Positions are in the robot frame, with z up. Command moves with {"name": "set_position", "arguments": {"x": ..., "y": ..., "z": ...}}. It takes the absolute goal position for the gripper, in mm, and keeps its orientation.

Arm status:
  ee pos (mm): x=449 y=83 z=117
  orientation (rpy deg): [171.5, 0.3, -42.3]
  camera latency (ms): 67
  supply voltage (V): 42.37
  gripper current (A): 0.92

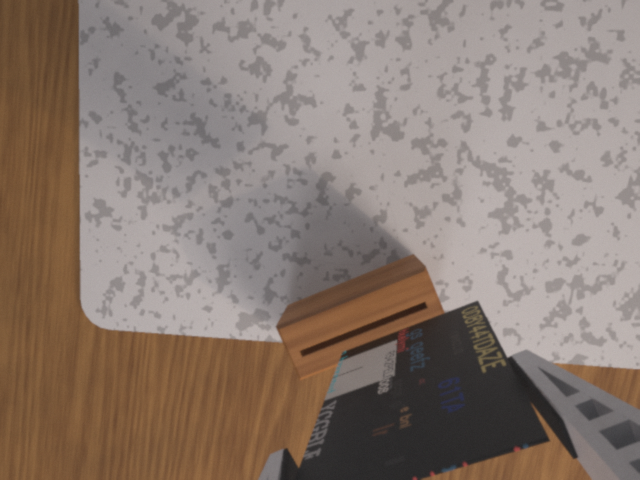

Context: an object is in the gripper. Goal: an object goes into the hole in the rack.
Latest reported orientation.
[171.5, 0.3, -42.3]
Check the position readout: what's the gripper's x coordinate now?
449
